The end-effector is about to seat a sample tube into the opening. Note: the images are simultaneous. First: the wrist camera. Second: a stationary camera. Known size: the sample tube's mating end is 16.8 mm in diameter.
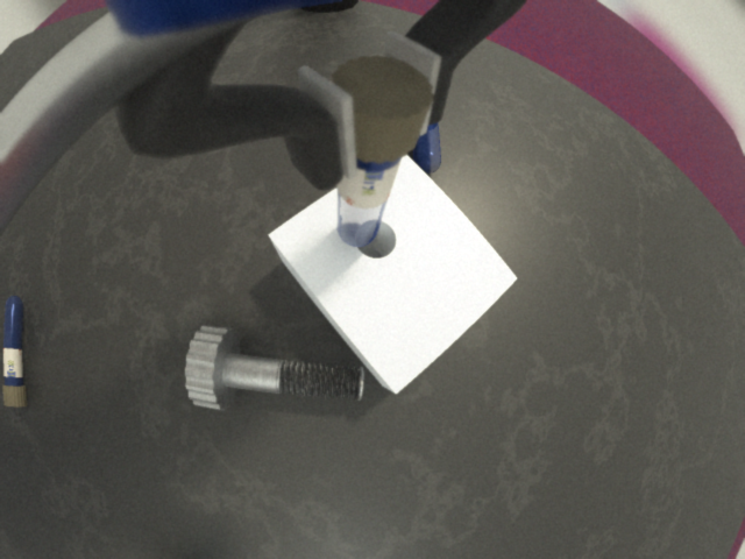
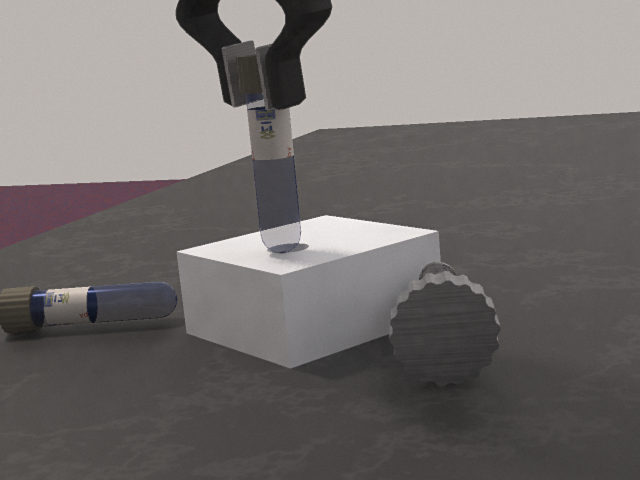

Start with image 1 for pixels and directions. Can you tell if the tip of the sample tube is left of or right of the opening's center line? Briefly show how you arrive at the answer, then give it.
Tip at (356, 234), opening at (375, 238)
Gap along the axis ≈ 0.2 mm
Pushed straight in, it lands at (356, 234)
Its miss has a component of 20.0 px left
Scale that way ≈ 2.36 px/mm
Offset = 20.0 / 2.36 = 8.5 mm
Final answer: left
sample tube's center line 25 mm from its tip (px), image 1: (360, 206)
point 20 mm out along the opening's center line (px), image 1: (382, 218)
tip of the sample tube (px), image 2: (282, 252)
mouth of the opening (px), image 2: (288, 248)
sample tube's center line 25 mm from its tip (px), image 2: (276, 192)
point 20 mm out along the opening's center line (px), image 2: (283, 201)
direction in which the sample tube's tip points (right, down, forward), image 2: [0.09, 0.97, 0.21]
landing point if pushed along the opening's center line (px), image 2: (282, 252)

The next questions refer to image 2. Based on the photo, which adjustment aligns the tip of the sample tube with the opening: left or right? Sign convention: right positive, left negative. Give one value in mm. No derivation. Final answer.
2.3

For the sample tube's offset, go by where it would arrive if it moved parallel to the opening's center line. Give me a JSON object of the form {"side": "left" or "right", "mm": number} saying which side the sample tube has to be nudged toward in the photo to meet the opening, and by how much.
{"side": "right", "mm": 2.3}
